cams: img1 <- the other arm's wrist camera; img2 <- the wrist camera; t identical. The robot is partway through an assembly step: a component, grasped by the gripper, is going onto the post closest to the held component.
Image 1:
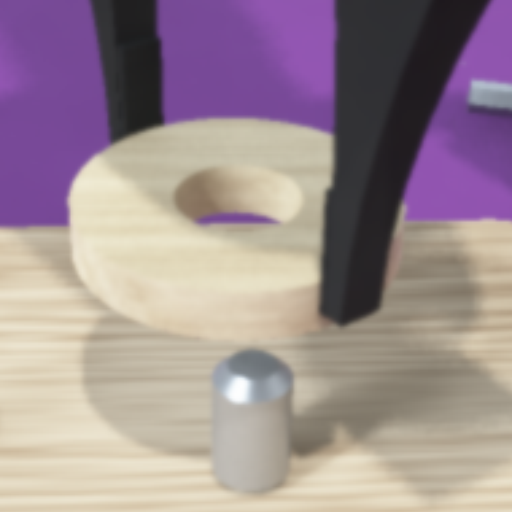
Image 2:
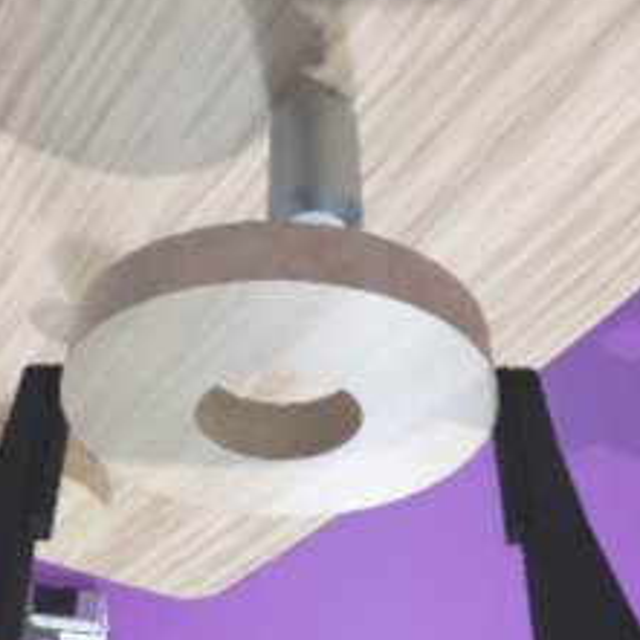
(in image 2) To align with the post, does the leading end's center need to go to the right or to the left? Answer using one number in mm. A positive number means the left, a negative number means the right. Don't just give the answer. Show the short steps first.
Leading end at (280, 359), post at (314, 233)
Gap along the axis ≈ 15.7 mm
Pushed straight on, it lands at (283, 234)
Its miss has a component of 31.3 px to the left
Scale that way ≈ 9.84 px/mm
Offset = 31.3 / 9.84 = 3.2 mm
Final answer: -3.2

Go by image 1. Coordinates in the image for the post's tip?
(253, 364)

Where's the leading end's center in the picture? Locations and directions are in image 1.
(237, 245)

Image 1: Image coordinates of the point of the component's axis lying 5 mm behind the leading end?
(238, 208)

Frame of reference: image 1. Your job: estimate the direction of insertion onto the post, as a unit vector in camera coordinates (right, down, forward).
[-0.05, 0.80, 0.60]

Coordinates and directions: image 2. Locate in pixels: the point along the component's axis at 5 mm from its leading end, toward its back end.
(279, 405)

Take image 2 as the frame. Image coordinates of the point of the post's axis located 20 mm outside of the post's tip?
(315, 397)

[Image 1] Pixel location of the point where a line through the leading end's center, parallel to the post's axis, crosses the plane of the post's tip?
(236, 352)
